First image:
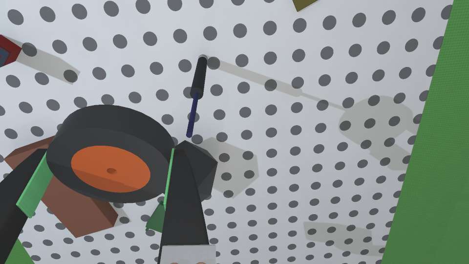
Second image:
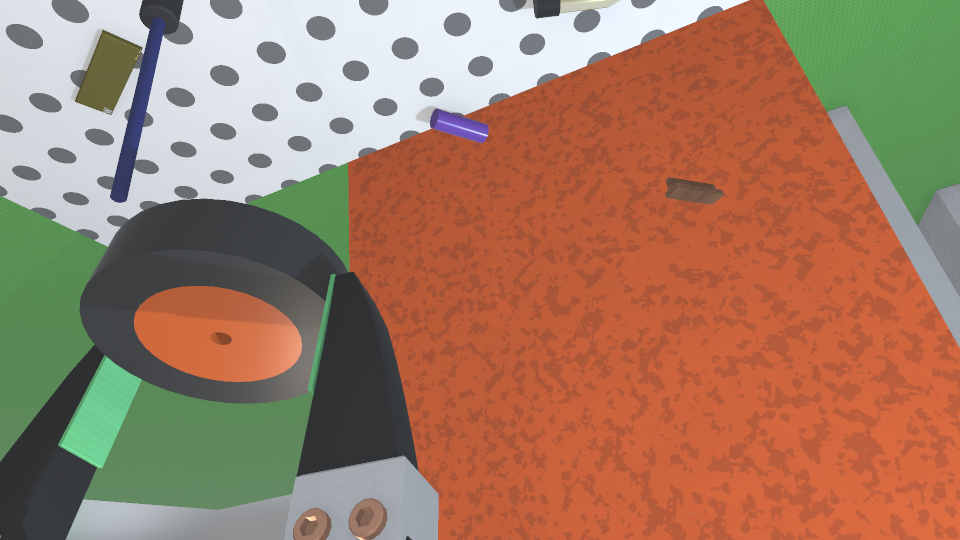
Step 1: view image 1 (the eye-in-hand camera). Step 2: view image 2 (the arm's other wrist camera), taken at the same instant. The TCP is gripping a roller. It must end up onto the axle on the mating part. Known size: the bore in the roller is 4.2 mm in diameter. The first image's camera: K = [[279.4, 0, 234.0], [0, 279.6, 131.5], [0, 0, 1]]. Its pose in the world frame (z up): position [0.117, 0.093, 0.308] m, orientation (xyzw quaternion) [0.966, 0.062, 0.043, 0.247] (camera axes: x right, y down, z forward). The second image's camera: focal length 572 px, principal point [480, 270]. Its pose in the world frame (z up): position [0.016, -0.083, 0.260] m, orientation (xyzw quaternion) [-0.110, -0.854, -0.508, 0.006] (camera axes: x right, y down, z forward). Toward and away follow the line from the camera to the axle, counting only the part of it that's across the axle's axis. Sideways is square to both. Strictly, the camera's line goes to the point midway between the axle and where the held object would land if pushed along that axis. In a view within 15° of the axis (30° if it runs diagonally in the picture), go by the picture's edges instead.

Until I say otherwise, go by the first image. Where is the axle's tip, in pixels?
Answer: [189, 135]

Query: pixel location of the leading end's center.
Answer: [120, 146]

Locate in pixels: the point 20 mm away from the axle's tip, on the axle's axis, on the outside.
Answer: [185, 155]

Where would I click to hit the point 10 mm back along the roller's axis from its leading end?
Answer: [114, 163]

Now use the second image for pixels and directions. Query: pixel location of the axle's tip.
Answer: [118, 199]

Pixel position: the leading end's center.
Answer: [238, 285]

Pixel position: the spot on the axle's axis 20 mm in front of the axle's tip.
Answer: [101, 272]

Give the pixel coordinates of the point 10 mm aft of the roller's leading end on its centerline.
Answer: [226, 321]

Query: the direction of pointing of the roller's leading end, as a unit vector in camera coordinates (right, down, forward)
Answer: [-0.05, -0.72, 0.69]

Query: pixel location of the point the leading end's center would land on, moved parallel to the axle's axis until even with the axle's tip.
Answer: [247, 189]

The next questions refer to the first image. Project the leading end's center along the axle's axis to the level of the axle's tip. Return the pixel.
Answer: [135, 120]

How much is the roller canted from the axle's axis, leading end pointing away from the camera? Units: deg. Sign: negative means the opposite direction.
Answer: -14

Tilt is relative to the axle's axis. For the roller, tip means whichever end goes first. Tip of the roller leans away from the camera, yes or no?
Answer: No

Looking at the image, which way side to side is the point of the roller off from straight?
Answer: Left
